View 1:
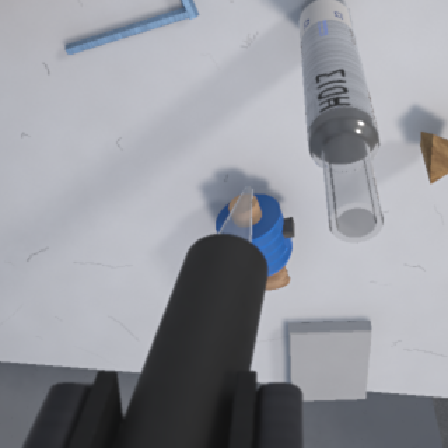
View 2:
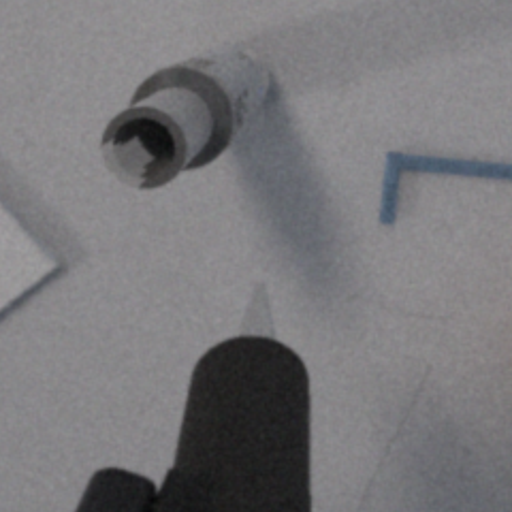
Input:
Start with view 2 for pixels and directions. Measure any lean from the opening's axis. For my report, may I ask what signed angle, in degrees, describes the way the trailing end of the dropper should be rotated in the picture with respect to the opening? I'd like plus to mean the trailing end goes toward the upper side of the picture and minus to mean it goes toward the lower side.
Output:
+10.3°
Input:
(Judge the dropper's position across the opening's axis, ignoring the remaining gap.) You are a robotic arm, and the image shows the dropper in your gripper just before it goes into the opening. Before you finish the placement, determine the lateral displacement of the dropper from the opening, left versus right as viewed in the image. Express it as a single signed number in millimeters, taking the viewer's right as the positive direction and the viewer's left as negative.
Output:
+13 mm
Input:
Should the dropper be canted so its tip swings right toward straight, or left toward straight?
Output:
Right
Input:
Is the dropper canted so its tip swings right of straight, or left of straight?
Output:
Left
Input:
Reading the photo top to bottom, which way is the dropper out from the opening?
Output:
Toward the bottom
